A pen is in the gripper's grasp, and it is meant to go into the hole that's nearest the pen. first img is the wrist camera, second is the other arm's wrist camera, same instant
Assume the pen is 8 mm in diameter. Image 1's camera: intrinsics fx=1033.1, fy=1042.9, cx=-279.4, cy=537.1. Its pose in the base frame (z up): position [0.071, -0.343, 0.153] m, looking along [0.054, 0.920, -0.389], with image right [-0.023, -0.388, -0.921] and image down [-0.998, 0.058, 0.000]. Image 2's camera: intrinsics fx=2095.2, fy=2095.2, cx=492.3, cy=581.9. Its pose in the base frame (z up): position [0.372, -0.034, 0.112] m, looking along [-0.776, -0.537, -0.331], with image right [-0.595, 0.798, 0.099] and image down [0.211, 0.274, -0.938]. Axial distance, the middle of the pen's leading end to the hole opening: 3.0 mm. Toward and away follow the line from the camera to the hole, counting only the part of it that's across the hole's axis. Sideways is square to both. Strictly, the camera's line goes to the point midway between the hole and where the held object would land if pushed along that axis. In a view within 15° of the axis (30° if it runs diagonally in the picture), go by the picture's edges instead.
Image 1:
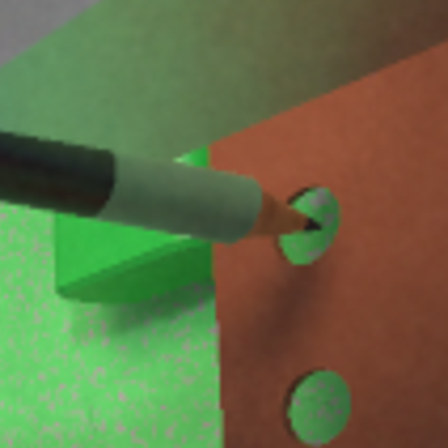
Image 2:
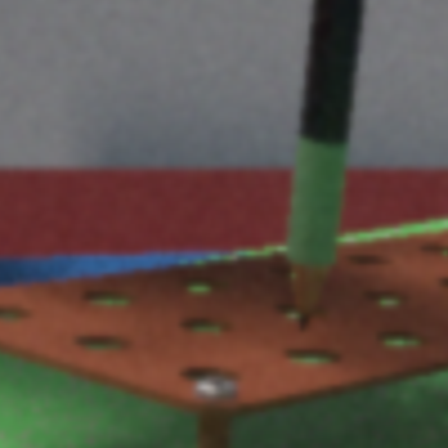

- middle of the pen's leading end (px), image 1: (320, 227)
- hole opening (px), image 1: (305, 226)
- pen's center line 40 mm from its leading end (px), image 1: (39, 172)
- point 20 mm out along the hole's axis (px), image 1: (191, 206)
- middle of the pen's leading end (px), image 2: (302, 330)
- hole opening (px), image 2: (313, 355)
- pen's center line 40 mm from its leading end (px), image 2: (329, 90)
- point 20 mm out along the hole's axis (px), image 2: (321, 233)
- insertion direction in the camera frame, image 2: [-0.10, 0.94, 0.33]
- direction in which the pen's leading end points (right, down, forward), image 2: [-0.14, 0.88, 0.46]
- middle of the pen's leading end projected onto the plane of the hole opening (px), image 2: (301, 348)
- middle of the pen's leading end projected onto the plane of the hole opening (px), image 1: (336, 230)
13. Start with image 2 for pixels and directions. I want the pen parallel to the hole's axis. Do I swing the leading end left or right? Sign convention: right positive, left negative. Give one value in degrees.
2
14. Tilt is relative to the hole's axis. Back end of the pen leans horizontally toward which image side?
Right
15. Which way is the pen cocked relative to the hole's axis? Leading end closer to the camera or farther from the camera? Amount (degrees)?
farther, 8°
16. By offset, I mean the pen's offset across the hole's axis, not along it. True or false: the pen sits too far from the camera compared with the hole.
True
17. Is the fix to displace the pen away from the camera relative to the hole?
No
